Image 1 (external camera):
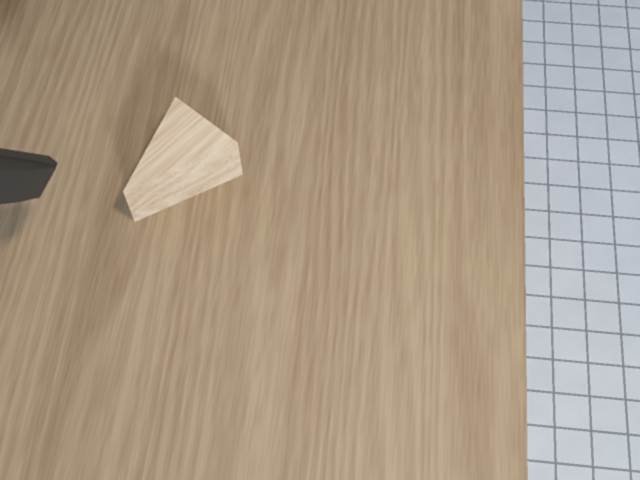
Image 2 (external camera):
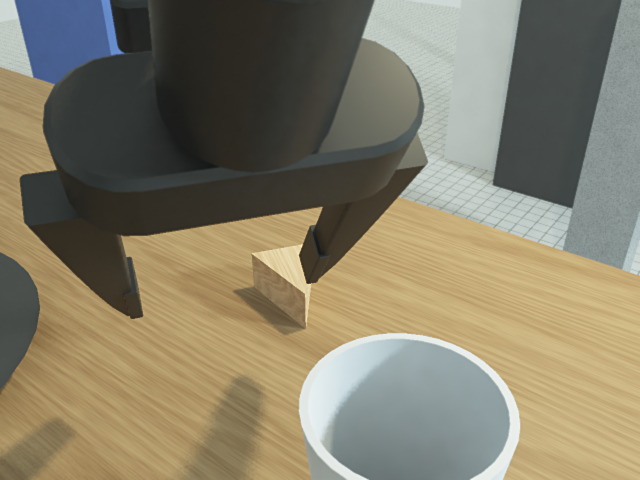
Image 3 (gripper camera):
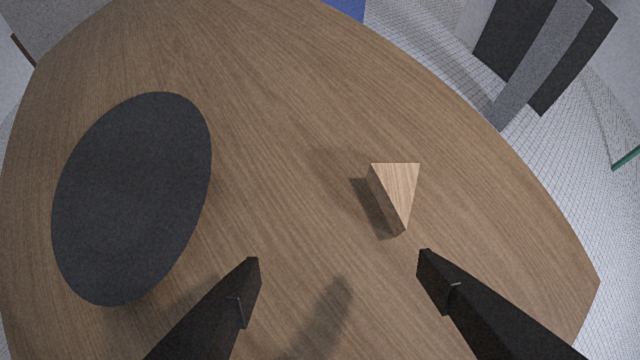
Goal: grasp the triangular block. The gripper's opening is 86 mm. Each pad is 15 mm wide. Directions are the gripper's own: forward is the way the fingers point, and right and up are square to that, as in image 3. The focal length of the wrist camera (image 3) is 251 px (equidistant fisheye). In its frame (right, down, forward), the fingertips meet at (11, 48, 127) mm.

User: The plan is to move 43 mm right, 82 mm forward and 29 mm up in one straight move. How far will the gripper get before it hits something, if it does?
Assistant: All the way
